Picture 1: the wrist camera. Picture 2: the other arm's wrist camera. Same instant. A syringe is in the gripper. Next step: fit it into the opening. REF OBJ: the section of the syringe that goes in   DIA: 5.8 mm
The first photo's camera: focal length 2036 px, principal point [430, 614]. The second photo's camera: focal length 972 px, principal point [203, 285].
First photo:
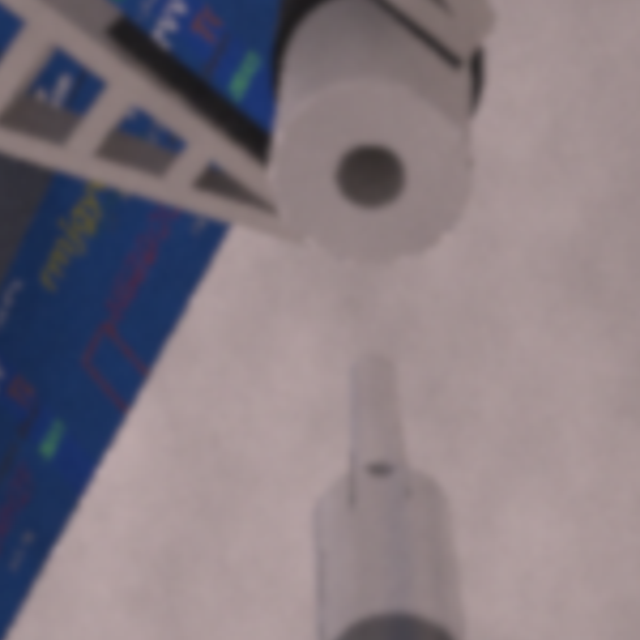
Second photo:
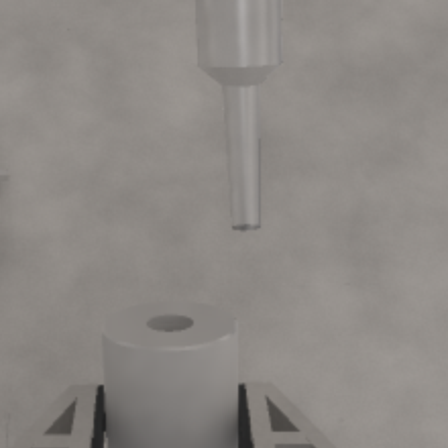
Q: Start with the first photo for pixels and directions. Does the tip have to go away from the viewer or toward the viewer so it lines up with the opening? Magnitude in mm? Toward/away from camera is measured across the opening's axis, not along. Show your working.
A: The first photo: tip at [372, 372], opening at [370, 176]
The second photo: tip at [245, 227], opening at [170, 322]
Let g be the gap along the axis, d the offset away from the first photo's camera, and s the offset to the right in the first photo
s ≈ 1.2 mm
In the first photo it looks 19.2 mm out along the axis: 0.45 g + 0.89 d - 0.01 s = 19.2
In the second photo it looks 14.6 mm out along the axis: 0.94 g + 0.2 d + 0.29 s = 14.6
Solving: g = 11.8 mm, d = 15.6 mm
=> Toward, 15.6 mm

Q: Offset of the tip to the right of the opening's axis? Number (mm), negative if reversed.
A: 1.2

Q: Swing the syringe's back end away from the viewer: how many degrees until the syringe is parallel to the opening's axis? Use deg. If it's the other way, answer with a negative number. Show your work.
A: If it were straight, the syringe would be seen about 32° from end-on
It's seen about 33° from end-on
Its back end leans 33 - 32 = 1° away from the viewer, so its tip points toward the viewer
=> -1
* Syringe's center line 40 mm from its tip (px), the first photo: [389, 624]
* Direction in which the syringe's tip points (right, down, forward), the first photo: [-0.06, -0.63, 0.77]
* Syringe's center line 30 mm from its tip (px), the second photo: [239, 29]
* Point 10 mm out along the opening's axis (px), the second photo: [168, 259]
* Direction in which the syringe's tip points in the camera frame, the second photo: [0.05, 0.96, 0.27]
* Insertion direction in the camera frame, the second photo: [0.01, 0.95, 0.32]
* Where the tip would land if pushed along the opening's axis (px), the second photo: [245, 300]
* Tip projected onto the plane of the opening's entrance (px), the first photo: [375, 311]

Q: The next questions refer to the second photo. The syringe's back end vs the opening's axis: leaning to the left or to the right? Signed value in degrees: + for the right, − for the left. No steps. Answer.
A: -2

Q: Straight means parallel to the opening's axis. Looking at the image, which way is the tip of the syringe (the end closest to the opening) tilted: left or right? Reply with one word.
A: right
